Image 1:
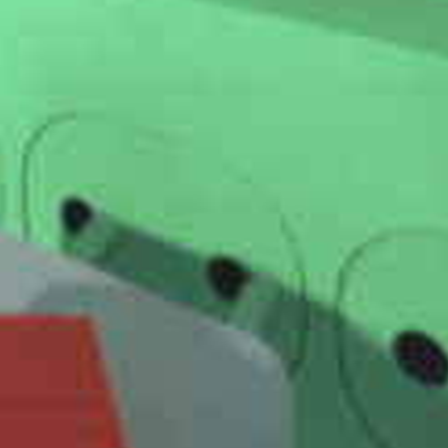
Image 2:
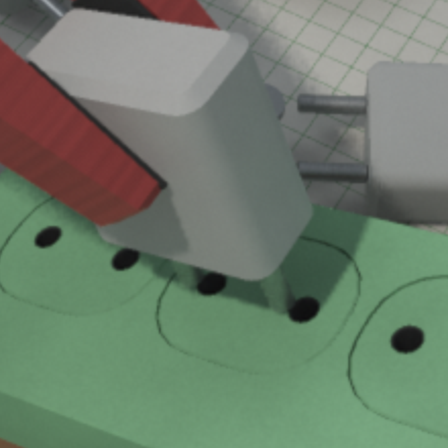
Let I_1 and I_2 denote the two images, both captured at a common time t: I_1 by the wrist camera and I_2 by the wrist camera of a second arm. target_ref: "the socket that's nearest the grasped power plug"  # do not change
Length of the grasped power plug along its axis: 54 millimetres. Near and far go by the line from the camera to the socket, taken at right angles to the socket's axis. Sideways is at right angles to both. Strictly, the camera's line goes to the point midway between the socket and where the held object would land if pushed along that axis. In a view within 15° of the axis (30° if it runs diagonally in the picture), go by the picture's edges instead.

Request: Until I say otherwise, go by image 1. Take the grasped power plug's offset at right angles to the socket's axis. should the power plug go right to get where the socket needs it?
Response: no
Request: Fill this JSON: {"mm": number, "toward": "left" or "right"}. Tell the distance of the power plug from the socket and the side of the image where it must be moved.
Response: {"mm": 3.2, "toward": "left"}
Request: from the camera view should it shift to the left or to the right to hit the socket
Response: to the left
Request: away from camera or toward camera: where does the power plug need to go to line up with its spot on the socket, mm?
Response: away from camera, 2.1 mm
